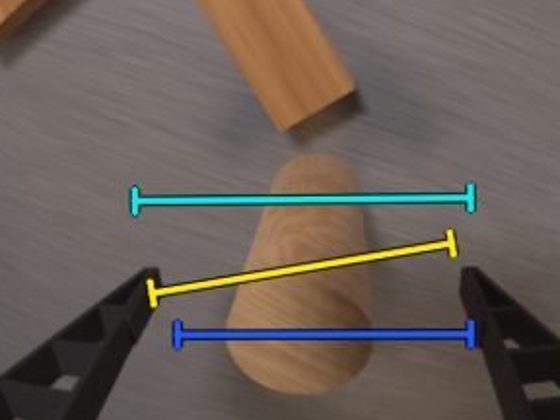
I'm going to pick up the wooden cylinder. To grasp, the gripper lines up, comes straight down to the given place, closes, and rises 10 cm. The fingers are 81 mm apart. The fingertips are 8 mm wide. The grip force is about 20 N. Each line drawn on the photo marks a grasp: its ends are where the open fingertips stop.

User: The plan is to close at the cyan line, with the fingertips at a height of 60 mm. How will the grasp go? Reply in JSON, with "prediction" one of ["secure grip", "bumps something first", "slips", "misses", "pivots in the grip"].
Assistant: {"prediction": "misses"}
